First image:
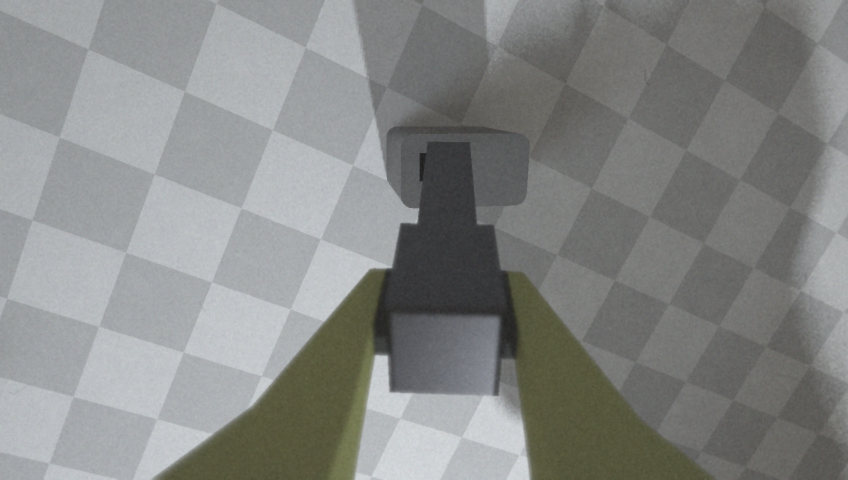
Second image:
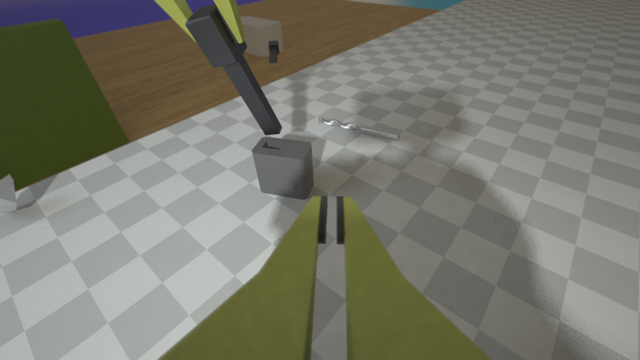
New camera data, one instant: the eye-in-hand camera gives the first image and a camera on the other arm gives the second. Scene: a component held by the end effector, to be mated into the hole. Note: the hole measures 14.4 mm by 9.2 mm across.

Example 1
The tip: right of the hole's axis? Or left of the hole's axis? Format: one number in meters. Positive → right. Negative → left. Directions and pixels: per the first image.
0.0003
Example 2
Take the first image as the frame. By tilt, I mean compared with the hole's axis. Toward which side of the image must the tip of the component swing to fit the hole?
Left
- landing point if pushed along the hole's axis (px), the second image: (275,141)
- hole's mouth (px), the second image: (272,145)
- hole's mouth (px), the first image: (441,167)
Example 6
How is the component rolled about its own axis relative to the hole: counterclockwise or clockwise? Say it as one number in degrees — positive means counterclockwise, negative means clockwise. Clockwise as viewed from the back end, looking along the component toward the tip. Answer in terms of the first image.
2
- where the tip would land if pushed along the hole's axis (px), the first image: (442,149)
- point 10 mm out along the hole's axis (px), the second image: (270,134)
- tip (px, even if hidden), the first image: (448,152)
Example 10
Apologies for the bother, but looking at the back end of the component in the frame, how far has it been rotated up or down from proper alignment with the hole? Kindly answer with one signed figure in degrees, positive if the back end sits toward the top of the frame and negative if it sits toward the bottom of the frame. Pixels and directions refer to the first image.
-14°
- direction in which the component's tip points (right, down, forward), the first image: [0.05, -0.49, 0.87]
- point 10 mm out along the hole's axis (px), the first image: (448,171)
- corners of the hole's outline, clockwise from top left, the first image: (419,152), (463,152), (462,180), (419,181)
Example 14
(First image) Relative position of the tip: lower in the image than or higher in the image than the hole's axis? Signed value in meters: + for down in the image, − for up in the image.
-0.0055
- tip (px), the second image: (274,131)
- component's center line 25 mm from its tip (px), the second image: (259,106)
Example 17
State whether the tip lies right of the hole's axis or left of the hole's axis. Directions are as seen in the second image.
right
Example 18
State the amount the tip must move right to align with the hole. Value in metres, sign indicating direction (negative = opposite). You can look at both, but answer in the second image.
-0.0027
